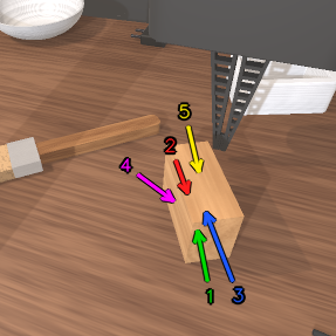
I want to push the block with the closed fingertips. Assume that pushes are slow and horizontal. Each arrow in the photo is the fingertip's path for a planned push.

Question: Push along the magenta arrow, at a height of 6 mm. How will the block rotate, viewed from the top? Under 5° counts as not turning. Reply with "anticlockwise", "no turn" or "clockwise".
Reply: clockwise
